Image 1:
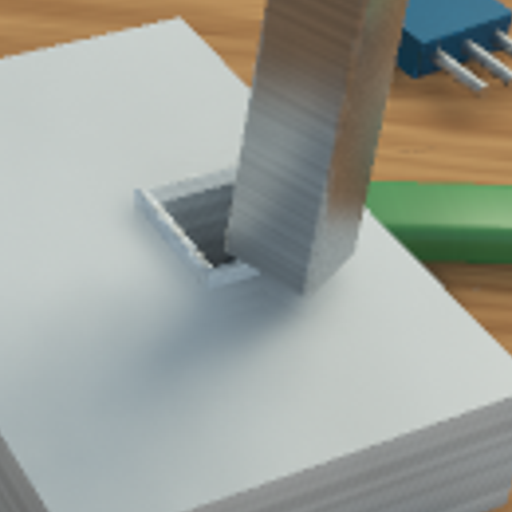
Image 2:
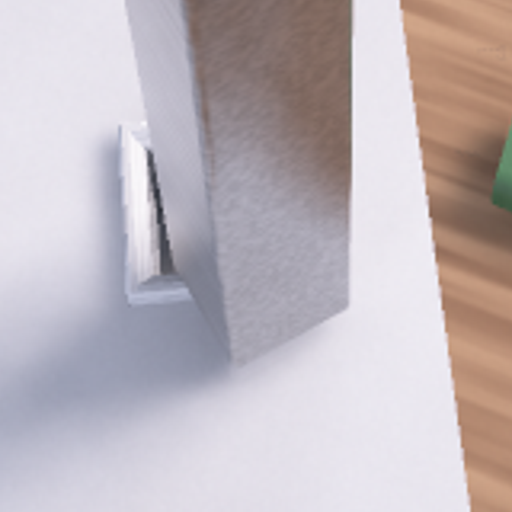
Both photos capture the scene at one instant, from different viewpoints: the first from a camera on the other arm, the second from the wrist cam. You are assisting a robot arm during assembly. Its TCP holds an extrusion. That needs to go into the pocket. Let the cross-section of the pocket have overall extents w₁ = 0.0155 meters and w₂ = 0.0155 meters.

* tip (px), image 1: (289, 249)
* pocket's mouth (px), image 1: (228, 214)
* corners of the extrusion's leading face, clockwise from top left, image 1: (220, 249), (272, 202), (357, 250), (307, 299)
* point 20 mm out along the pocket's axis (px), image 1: (246, 110)
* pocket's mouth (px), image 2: (216, 199)
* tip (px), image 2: (261, 280)
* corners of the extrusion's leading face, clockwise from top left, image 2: (169, 256), (287, 194), (354, 305), (233, 370)
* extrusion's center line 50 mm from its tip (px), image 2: (241, 72)
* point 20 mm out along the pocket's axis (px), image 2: (205, 121)
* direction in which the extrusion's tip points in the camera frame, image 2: [0.04, 0.52, 0.85]
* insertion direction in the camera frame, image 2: [0.04, 0.52, 0.85]
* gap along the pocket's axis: 0.2 mm
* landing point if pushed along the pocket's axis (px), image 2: (261, 280)
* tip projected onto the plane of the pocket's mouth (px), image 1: (289, 250)

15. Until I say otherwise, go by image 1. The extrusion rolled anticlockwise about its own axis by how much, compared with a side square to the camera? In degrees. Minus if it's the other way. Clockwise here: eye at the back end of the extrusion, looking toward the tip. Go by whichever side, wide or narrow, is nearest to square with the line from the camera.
-24

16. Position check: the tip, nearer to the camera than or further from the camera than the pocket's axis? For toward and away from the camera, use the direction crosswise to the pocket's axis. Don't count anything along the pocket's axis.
nearer

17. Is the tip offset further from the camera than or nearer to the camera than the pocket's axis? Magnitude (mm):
nearer, 4.9 mm

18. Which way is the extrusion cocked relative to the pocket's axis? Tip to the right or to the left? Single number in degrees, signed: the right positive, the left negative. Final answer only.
0

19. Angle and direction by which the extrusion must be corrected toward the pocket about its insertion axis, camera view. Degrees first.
24° clockwise
